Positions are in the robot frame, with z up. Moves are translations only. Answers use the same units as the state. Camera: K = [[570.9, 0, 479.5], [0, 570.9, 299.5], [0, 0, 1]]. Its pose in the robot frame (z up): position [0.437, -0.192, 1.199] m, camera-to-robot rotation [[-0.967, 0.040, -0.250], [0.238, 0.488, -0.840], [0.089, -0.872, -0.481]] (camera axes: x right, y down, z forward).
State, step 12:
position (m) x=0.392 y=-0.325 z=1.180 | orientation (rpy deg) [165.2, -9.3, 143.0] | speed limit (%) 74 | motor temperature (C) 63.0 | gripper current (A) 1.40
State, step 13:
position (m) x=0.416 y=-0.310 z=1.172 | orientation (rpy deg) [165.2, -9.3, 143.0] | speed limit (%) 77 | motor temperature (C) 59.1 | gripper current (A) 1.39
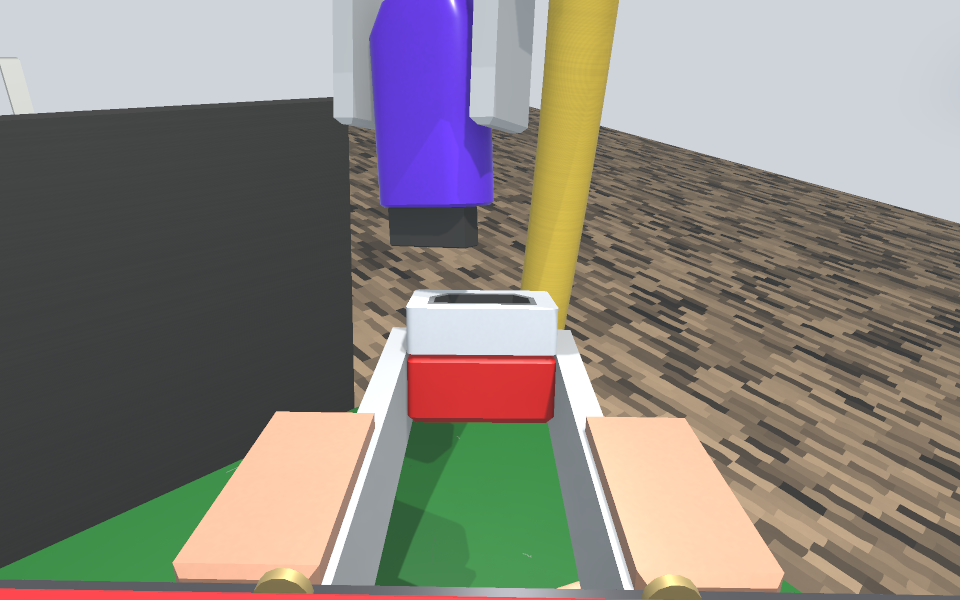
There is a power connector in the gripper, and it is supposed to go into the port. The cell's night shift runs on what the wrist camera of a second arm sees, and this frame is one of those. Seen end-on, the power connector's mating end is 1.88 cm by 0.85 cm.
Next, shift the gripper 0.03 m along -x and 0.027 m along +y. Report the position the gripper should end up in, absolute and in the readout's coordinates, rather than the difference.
x=0.386 y=-0.283 z=1.172
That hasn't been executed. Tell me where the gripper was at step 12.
x=0.392 y=-0.325 z=1.180
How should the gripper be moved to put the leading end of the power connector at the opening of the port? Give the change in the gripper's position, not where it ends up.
x=-0.008 y=0.010 z=-0.008
